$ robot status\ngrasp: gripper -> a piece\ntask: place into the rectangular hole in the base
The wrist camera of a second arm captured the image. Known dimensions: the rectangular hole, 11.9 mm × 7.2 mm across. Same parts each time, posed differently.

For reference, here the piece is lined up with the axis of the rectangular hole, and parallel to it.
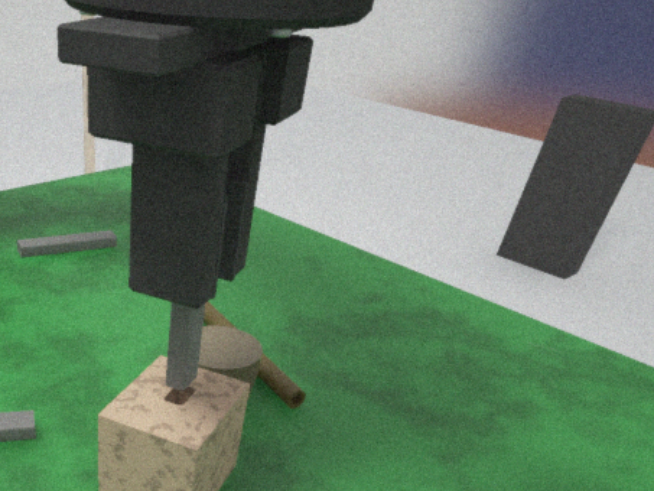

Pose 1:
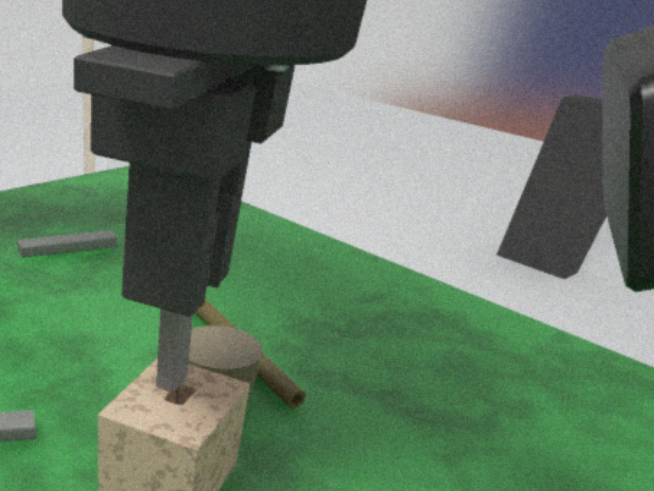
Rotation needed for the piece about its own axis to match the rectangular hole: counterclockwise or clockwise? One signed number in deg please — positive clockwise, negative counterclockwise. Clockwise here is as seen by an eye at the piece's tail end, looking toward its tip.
-2

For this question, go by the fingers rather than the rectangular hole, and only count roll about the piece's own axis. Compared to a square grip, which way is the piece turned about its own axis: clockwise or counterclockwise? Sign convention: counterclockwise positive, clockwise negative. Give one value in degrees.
-6

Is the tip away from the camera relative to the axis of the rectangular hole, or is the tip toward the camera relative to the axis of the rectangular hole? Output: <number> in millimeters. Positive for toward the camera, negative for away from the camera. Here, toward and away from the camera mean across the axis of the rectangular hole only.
-6.9
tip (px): (171, 381)
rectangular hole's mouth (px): (180, 394)
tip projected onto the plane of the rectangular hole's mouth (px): (171, 382)
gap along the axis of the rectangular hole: 0.2 mm

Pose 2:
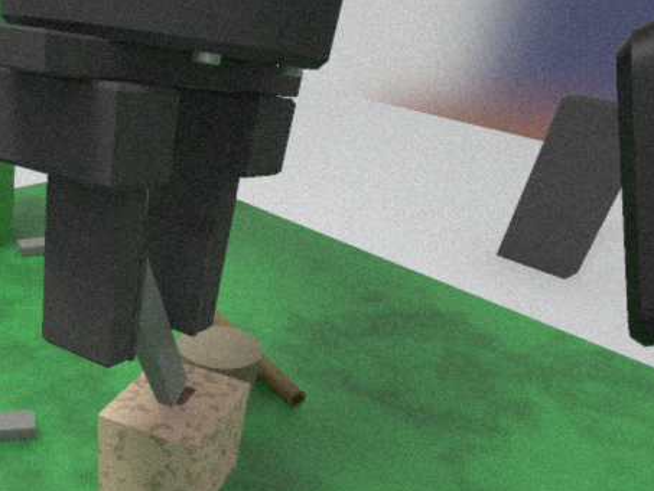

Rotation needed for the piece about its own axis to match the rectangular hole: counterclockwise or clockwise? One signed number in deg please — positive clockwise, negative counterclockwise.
0

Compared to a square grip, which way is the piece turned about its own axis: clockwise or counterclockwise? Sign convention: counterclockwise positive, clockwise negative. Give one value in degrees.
12

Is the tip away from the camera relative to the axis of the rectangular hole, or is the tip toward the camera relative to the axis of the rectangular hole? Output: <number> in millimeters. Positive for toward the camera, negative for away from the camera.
4.2
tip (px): (172, 389)
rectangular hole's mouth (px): (180, 394)
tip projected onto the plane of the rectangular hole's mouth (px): (171, 400)
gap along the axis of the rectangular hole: 4.4 mm

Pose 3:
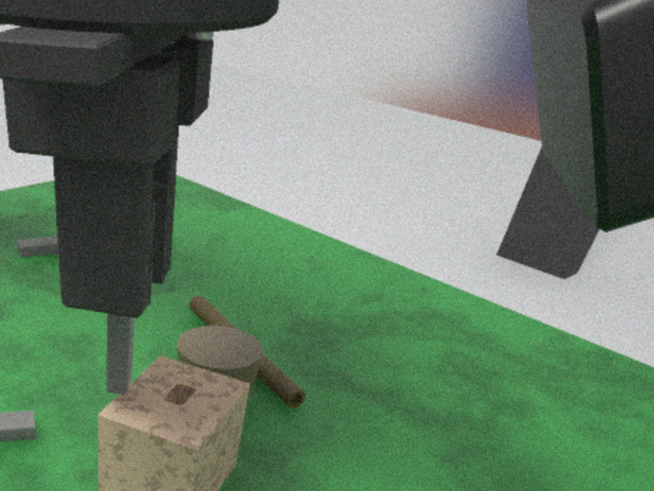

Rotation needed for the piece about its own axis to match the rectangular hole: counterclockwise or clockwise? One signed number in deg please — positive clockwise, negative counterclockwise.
20

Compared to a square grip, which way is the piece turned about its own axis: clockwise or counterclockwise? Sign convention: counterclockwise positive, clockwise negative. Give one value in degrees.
7

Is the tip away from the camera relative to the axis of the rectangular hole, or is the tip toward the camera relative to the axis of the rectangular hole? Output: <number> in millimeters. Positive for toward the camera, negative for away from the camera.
2.3
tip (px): (119, 383)
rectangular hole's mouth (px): (180, 394)
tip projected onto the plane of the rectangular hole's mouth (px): (119, 394)
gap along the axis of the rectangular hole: 4.6 mm

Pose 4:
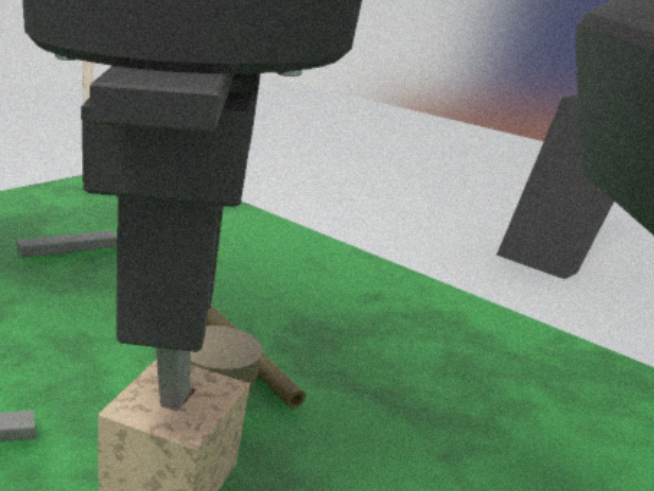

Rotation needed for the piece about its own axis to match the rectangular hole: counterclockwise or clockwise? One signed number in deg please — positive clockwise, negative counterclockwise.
3

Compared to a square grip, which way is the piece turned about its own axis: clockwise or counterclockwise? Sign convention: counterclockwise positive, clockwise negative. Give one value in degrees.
-16

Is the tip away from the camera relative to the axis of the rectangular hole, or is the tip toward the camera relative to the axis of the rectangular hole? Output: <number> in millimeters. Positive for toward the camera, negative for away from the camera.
3.9
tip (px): (175, 396)
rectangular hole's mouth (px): (180, 394)
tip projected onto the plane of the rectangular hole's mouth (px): (175, 400)
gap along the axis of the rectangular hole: 1.5 mm

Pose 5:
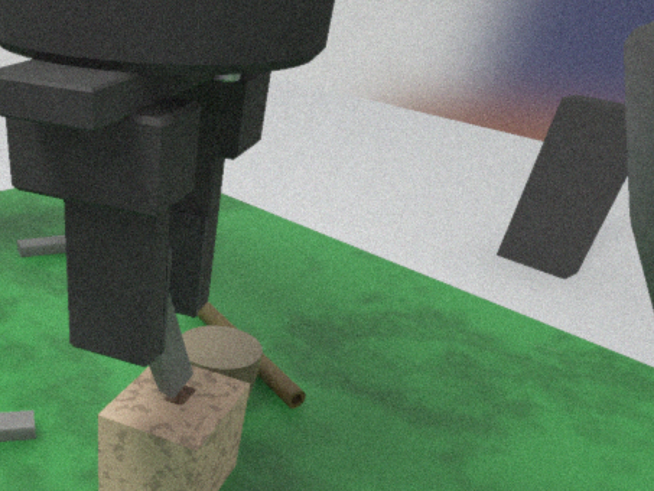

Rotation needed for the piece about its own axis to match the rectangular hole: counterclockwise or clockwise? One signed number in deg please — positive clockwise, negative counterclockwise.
-13

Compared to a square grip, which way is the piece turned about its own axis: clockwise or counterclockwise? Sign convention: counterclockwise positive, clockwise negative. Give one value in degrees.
-17

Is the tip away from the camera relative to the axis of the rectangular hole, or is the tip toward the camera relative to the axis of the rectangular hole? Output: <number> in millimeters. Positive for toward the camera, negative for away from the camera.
0.8
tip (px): (175, 381)
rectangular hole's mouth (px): (180, 394)
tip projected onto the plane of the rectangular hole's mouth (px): (174, 395)
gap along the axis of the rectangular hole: 5.4 mm

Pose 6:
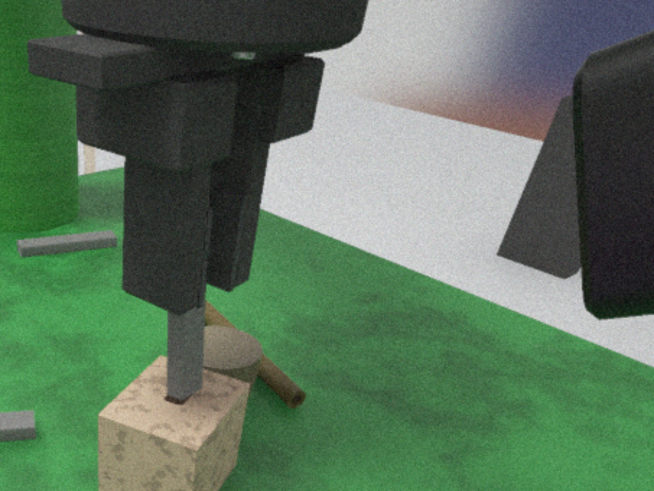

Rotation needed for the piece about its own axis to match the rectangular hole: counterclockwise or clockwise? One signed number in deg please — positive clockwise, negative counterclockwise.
-14

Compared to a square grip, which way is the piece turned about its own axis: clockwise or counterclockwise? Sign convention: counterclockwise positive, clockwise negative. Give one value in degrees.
0

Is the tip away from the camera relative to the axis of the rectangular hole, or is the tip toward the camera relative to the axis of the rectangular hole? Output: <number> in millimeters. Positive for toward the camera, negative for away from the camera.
0.4
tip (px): (184, 390)
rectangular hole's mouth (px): (180, 394)
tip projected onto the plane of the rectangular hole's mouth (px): (184, 395)
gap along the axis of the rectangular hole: 1.9 mm
